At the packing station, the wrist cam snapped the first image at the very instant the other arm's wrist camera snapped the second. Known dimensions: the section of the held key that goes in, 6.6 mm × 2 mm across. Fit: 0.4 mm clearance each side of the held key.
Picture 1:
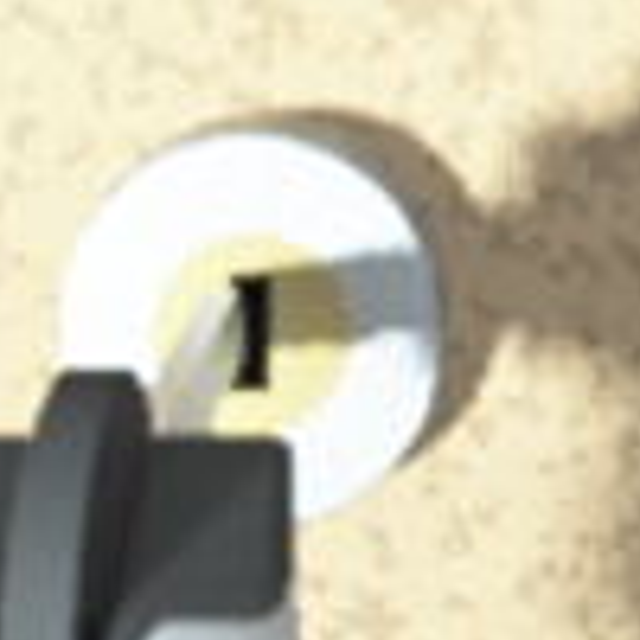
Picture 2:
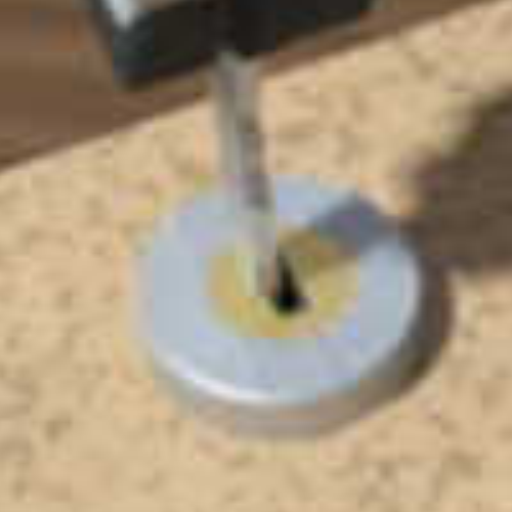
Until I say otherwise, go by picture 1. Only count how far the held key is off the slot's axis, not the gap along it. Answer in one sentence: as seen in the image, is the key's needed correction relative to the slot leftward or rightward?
Its needed correction is rightward.
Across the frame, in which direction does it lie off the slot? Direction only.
left
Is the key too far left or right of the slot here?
left
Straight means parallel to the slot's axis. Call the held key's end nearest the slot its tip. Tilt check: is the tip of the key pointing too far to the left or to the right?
right
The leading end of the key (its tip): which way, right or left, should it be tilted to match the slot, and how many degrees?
Left, 3°
